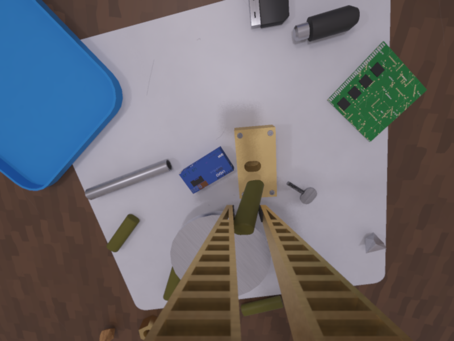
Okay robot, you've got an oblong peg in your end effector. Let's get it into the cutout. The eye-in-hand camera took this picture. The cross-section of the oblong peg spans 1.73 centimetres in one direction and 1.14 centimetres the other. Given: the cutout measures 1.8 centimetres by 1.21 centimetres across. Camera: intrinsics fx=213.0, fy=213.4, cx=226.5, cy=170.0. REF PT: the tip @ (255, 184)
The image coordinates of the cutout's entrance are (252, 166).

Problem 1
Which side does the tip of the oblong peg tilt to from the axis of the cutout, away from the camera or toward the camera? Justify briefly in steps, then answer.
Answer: Tip at (255, 184)
50 mm back along its center line: (244, 220)
If it were straight, that would be at (260, 210)
The difference has a component of 9.4 px away from the camera
At about 1.18 px/mm, that's 9.4 / 1.18 = 8.0 mm
Its rear end leans asin(8.0 / 50) = 9° that way, so its tip points toward the camera
Answer: Toward

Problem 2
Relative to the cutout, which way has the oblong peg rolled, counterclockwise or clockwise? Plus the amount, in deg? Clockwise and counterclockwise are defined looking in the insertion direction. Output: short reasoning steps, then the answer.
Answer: Across its tip, its midline runs from (247, 185) to (263, 183)
Matched to the cutout, that would run from (247, 184) to (263, 185)
So it's rolled about 12° counterclockwise
Answer: Counterclockwise, 12°

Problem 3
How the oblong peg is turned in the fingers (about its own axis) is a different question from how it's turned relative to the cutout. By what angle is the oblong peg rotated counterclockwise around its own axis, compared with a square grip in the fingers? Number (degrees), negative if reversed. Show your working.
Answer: Across its tip, its midline runs from (247, 185) to (263, 183)
Square in the fingers, that would run from (247, 183) to (263, 185)
So it's rolled about 20° counterclockwise
Answer: 20

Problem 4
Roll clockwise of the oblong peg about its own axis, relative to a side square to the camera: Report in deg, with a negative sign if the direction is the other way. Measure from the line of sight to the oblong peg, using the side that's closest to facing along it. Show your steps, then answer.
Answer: Across its tip, its midline runs from (247, 185) to (263, 183)
Square to the camera, that would run from (247, 182) to (263, 186)
So it's rolled about 29° counterclockwise
Answer: -29

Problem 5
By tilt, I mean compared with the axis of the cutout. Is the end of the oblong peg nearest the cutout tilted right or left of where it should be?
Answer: right

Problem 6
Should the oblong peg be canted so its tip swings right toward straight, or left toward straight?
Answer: Left

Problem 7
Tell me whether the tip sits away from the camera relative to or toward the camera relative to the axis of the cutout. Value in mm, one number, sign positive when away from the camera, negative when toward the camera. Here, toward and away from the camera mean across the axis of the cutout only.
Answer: 10.0

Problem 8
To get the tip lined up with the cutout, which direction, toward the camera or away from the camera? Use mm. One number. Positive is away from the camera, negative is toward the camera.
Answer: -10.0

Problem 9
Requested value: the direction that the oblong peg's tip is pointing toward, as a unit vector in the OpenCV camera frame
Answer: [0.27, -0.50, 0.82]

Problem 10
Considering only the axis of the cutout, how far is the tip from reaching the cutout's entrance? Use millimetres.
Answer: Unclear at this size: probably 10 to 34 mm. A closer look would settle it.

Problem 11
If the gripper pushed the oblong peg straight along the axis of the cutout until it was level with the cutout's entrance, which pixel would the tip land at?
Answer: (253, 175)
